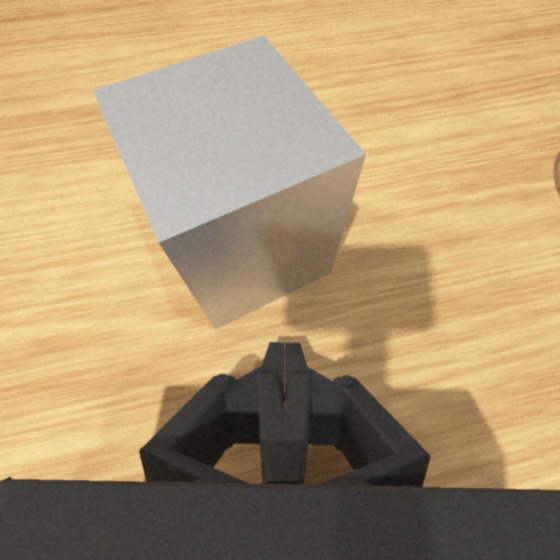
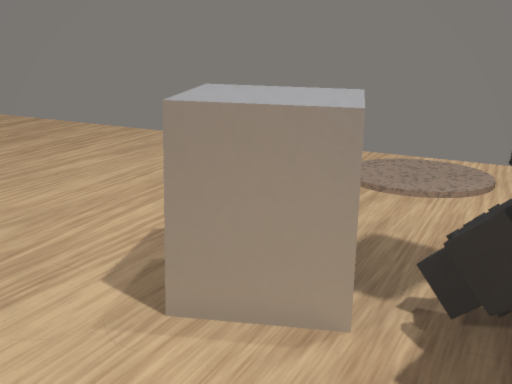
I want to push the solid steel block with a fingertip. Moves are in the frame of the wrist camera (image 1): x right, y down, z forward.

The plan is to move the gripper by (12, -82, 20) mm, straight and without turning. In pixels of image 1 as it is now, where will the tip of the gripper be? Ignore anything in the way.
(309, 178)

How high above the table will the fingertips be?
28 mm

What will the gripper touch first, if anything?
The solid steel block
